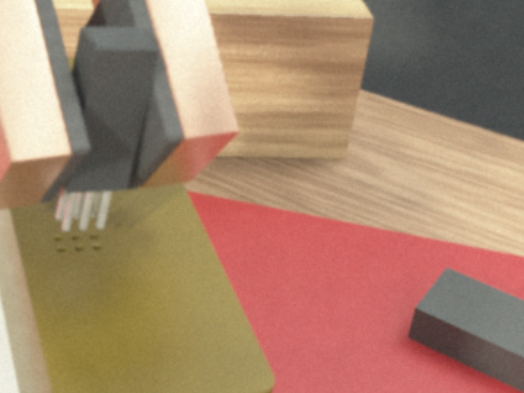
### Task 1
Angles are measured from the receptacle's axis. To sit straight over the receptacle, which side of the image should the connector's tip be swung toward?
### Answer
Right
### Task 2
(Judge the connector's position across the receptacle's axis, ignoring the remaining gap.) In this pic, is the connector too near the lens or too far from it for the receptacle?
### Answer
Too near
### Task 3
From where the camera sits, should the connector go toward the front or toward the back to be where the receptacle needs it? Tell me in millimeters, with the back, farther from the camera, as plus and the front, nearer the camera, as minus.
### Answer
+1.6 mm
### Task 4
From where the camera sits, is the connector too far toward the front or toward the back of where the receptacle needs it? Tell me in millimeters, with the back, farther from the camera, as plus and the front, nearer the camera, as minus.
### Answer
-1.6 mm
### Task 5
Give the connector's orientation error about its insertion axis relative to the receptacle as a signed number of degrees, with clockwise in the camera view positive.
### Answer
-9°
